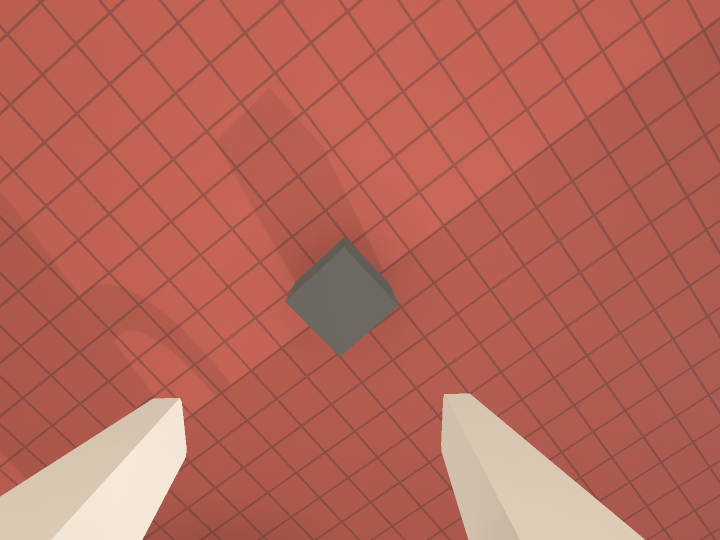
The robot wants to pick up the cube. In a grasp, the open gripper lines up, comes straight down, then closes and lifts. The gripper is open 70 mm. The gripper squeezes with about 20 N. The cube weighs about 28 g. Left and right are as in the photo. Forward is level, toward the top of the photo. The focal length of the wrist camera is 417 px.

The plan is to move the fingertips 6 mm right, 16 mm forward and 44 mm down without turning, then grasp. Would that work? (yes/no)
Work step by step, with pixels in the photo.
Open fingertips: [244, 317] and [434, 315]
Their height above the table: 42 mm
Way in: clear.
Between the pads: nothing. They close 10 mm short of it.
Answer: no

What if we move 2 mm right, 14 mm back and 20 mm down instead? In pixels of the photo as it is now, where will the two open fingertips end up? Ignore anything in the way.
[218, 428] and [432, 424]

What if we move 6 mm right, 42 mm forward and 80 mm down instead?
[260, 232] and [420, 231]

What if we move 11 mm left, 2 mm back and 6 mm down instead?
[154, 419] and [398, 415]

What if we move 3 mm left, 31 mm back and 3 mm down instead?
[187, 516] and [426, 510]

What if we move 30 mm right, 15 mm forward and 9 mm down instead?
[299, 359] and [541, 356]
